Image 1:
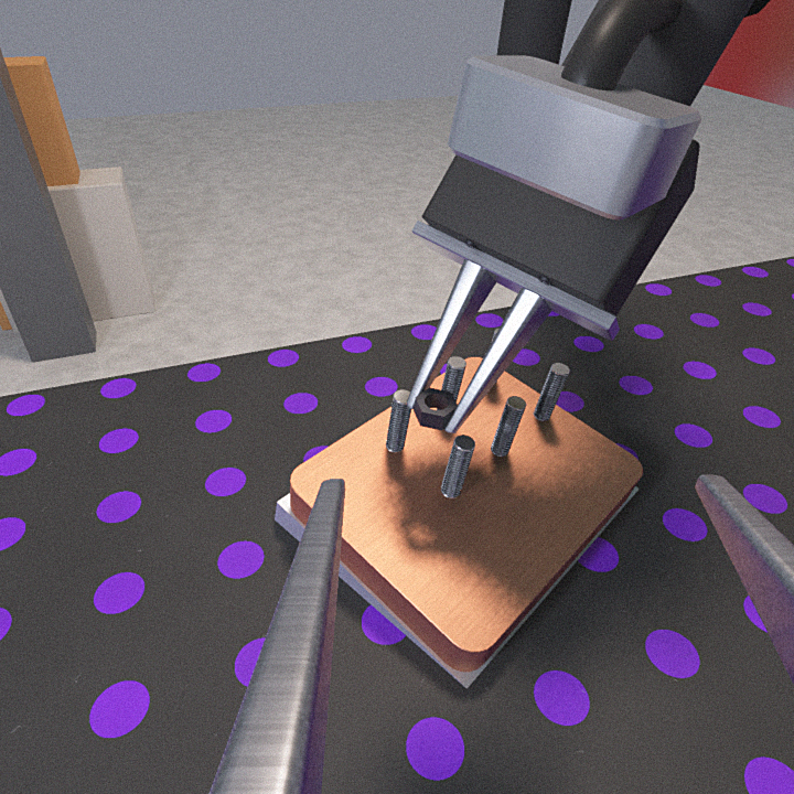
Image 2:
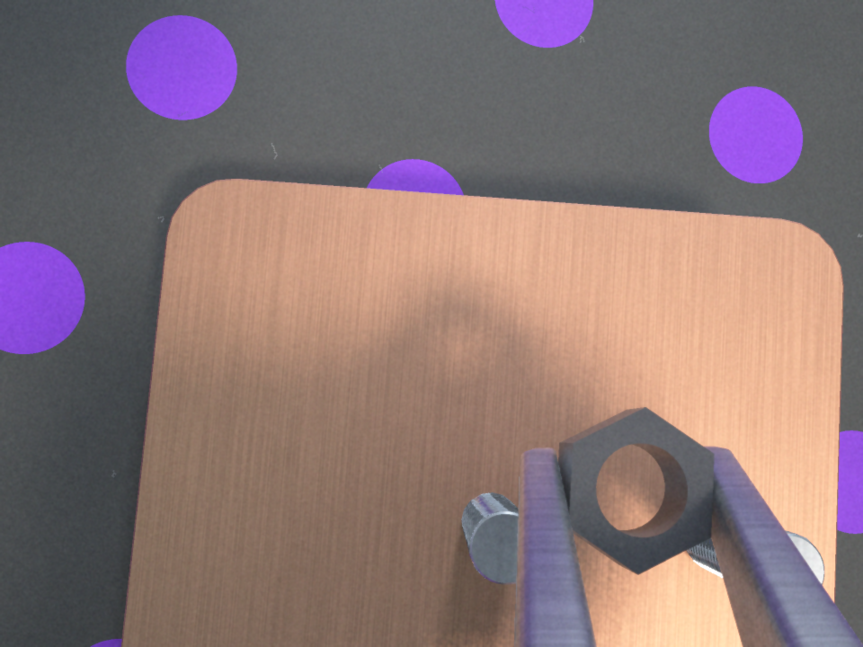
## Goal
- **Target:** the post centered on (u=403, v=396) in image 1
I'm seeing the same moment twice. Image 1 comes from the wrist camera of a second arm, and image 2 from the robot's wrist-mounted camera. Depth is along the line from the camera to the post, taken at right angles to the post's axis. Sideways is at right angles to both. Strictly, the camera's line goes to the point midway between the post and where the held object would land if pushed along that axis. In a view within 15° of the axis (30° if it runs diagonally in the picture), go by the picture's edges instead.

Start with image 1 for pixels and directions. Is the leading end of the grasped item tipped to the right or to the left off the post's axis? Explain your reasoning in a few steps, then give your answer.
Leading end at (434, 416)
10 mm back along its center line: (437, 399)
If it were straight, that would be at (438, 399)
The difference has a component of 1.4 px to the left
At about 2.4 px/mm, that's 1.4 / 2.4 = 0.6 mm
Its back end leans asin(0.6 / 10) = 3° that way, so its leading end points to the right
Answer: Right

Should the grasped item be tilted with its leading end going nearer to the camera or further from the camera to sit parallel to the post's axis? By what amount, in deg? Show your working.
If it were straight, the grasped item would be seen about 46° from end-on
It's seen about 47° from end-on
Its back end leans 47 - 46 = 1° further from the camera, so its leading end points nearer to the camera
Answer: 1 degree further

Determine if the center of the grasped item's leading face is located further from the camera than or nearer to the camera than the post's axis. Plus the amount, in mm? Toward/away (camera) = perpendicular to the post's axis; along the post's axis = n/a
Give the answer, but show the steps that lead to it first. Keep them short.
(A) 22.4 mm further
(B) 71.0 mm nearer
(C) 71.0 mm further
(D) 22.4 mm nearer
Image 1: leading end at (434, 416), post at (403, 396)
Image 2: leading end at (622, 486), post at (789, 570)
Let g be the gap along the axis, d the offset away from image 1's camera, and s the offset to the right in image 1
s ≈ 15.3 mm
In image 1 it looks -6.1 mm out along the axis: 0.73 g + 0.68 d - 0.03 s = -6.1
In image 2 it looks -1.8 mm across the axis (down is positive): 0.62 d + 0.79 s = -1.8
Solving: g = 13.1 mm, d = -22.4 mm
Answer: D

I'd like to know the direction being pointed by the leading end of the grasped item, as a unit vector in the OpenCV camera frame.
[-0.07, 0.74, 0.67]

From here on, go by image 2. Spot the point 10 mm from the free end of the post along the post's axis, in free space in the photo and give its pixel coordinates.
(820, 583)

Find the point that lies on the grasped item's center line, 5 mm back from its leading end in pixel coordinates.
(633, 488)

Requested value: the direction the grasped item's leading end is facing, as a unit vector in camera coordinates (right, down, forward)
[-0.05, 0.13, 0.99]

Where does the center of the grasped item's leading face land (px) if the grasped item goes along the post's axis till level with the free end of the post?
(602, 480)

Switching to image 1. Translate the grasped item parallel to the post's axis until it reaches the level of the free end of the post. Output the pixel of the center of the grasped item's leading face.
(429, 436)

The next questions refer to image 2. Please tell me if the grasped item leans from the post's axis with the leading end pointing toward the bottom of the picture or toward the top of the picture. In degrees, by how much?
2 degrees down
